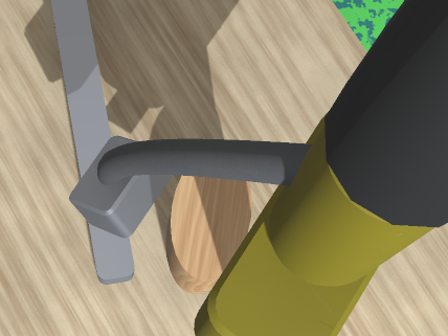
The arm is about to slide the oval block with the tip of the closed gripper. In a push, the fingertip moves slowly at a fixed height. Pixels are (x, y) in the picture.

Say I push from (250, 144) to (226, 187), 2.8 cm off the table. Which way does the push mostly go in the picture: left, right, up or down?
down

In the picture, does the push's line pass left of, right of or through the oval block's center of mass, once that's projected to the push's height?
Through it

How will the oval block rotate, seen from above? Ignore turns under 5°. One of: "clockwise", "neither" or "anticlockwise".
neither
